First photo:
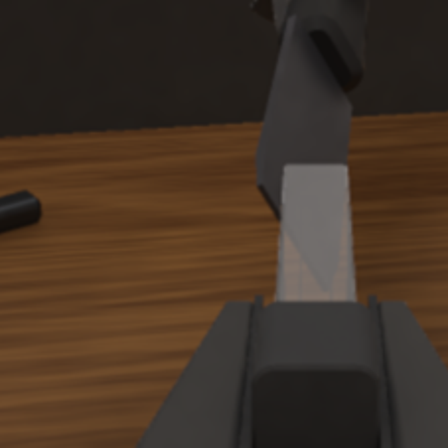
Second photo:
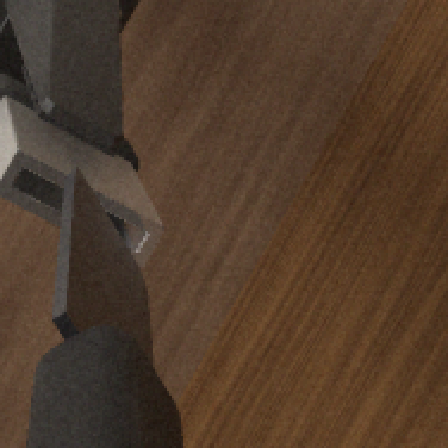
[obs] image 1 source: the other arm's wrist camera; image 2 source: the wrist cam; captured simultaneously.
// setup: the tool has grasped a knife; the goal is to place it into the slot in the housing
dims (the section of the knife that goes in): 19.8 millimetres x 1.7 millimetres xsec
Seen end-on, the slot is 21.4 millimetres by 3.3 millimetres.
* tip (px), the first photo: x=293, y=239
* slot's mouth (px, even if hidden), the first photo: x=315, y=265
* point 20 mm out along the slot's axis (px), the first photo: x=315, y=201
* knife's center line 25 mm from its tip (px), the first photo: x=306, y=154
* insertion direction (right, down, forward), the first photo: [0.00, 0.21, -0.98]
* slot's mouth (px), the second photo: x=80, y=210
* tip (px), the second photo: x=106, y=218
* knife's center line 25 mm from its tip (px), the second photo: x=106, y=276
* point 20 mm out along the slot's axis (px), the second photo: x=95, y=251
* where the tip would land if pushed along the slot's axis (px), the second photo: x=98, y=197
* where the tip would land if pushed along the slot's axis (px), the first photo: x=291, y=275
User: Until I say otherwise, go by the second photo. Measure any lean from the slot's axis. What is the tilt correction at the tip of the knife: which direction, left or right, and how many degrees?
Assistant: Left, 6°
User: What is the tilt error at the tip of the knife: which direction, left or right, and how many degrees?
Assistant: Right, 6°
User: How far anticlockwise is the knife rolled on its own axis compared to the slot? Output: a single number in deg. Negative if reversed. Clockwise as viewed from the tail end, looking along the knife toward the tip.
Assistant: -29
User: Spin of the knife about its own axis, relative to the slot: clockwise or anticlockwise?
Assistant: clockwise
